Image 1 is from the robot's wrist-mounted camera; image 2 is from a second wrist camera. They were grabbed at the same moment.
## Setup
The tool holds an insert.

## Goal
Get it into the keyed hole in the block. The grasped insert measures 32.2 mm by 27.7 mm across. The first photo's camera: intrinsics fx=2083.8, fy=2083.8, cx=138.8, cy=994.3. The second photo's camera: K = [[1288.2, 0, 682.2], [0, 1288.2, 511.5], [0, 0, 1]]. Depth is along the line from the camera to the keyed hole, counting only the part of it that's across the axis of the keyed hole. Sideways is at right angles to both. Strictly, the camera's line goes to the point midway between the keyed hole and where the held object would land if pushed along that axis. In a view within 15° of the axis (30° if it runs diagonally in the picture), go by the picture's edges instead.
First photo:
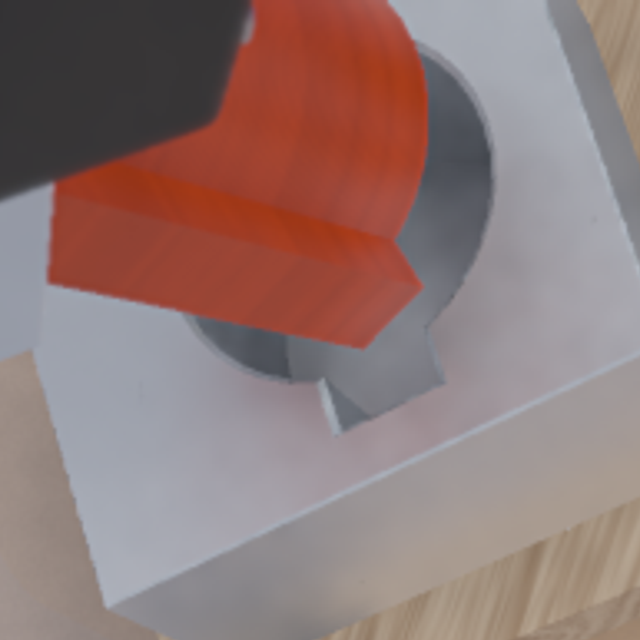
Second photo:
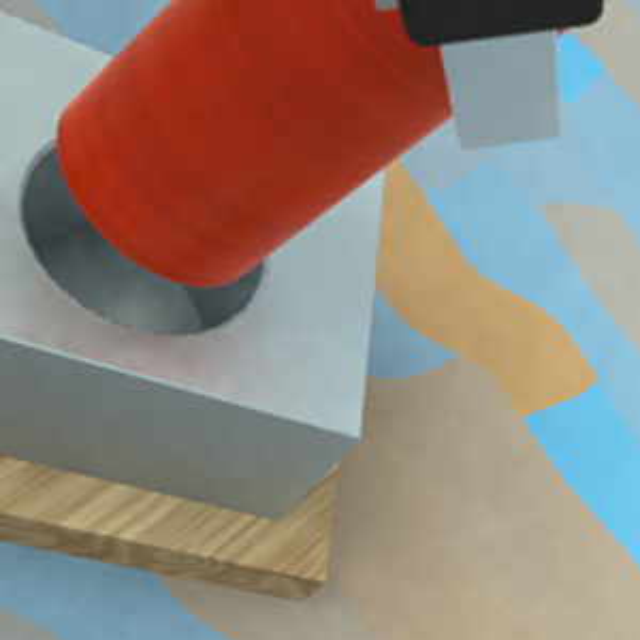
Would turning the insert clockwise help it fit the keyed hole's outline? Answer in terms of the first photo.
Yes.

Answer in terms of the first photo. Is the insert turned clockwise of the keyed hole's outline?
No.

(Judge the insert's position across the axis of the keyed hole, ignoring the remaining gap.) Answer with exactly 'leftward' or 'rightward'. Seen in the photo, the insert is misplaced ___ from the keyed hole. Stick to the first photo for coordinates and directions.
rightward

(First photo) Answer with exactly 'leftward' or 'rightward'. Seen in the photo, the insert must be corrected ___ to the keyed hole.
leftward

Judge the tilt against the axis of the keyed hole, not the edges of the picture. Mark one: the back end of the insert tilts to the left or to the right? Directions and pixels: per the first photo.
left
